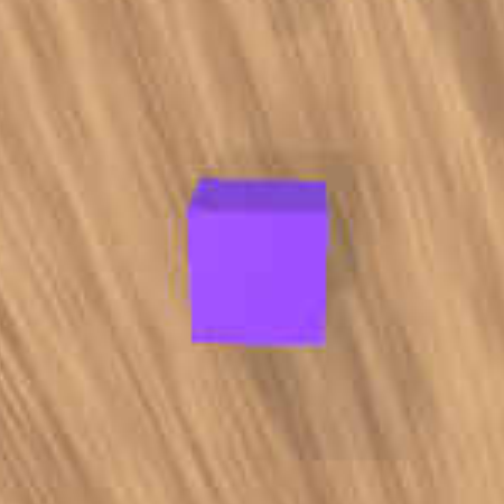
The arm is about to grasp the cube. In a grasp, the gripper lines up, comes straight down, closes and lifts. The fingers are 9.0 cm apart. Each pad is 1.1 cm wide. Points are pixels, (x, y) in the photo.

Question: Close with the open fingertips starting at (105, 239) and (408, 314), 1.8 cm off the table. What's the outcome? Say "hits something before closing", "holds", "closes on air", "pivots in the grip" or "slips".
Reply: holds
